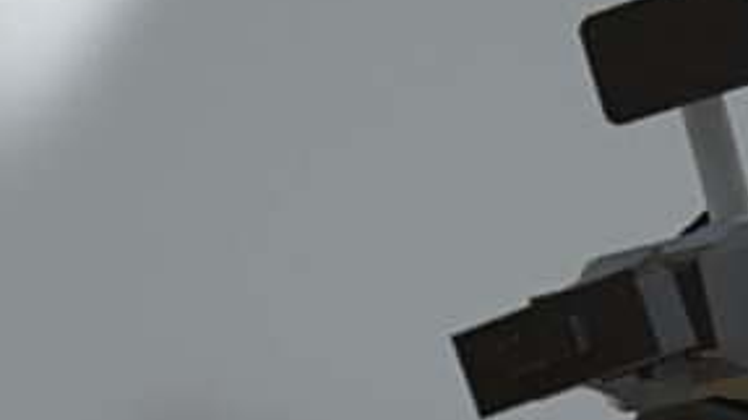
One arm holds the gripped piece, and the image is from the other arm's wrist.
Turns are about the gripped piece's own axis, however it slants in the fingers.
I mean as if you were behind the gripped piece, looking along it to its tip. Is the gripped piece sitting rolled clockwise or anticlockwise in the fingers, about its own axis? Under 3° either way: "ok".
Clockwise
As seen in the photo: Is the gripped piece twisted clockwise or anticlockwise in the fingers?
Anticlockwise
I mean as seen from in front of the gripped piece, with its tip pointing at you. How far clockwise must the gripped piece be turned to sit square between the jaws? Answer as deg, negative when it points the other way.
7.5
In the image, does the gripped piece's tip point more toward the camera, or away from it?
Toward
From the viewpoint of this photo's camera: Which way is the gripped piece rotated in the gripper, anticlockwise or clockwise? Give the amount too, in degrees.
Anticlockwise, 7.5°
